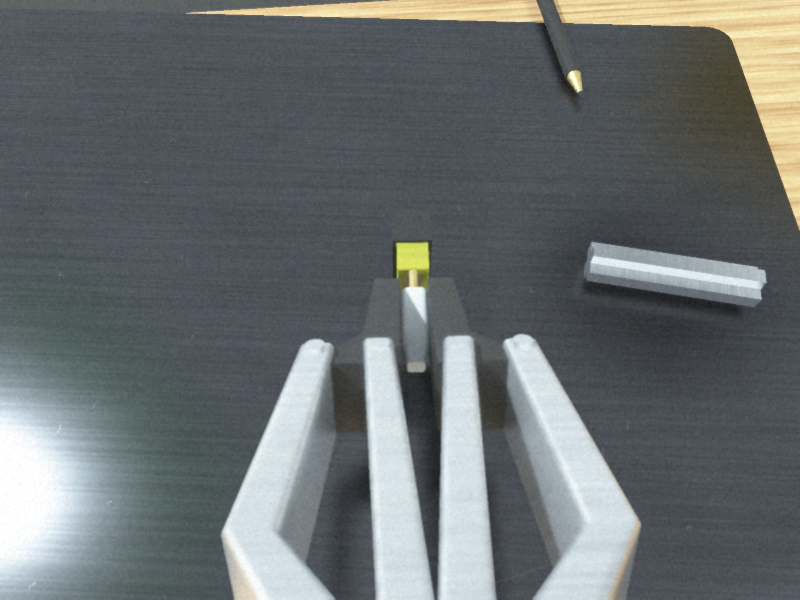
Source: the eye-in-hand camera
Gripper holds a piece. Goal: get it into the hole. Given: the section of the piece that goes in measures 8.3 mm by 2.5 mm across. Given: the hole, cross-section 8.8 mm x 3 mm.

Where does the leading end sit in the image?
(413, 276)

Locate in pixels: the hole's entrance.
(412, 282)

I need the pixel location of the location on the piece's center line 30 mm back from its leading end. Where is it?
(416, 366)

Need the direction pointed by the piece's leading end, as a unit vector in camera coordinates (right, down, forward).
[-0.02, -0.86, 0.51]

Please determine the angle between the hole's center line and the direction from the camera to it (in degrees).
58°

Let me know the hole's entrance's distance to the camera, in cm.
19.6 cm

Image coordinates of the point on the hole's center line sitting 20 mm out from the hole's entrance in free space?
(414, 339)

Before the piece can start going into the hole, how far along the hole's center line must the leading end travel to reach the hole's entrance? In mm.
1.2 mm

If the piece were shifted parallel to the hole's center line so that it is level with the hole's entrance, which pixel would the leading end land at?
(413, 273)

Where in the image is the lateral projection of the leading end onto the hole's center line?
(412, 285)

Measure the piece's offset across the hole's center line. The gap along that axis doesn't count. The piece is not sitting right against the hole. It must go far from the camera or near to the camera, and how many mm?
Far from the camera, by 5.3 mm.

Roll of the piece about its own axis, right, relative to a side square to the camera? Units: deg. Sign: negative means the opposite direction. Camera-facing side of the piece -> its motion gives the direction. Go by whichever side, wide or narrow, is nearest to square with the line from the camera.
1
